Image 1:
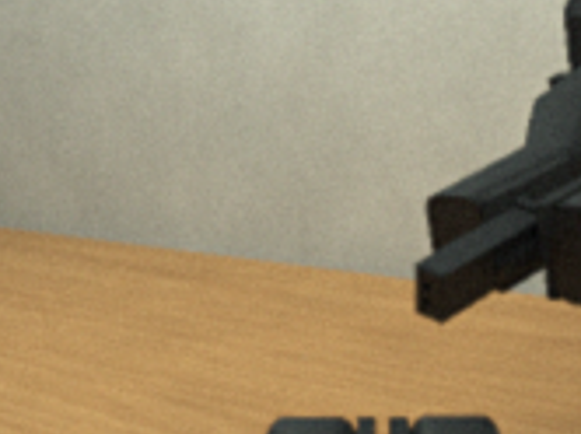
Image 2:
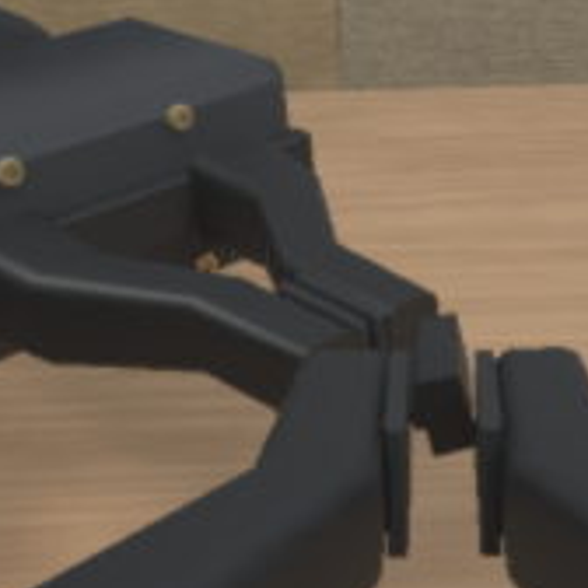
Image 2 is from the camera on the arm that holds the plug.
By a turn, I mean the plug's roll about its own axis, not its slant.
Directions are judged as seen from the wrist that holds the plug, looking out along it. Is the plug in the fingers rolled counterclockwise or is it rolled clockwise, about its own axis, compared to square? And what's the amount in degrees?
14 deg counterclockwise

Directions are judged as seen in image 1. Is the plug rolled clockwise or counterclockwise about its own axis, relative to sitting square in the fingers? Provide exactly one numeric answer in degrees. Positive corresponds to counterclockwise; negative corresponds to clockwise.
-14

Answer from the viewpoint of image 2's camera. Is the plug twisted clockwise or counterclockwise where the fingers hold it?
counterclockwise
